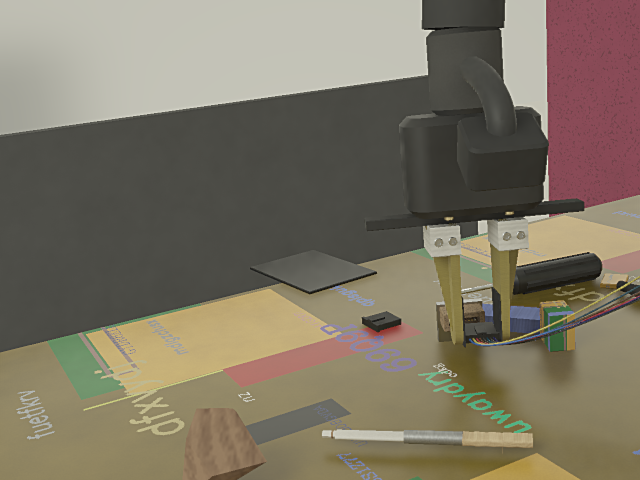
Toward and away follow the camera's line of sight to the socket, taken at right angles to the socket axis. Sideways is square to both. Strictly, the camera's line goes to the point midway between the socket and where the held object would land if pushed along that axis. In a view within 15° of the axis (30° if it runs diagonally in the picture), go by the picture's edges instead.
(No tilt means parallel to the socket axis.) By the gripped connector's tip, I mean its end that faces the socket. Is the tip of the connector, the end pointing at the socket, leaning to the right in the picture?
Yes

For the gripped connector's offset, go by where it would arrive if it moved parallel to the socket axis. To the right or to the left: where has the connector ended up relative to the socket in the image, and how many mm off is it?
To the right, 5.3 mm
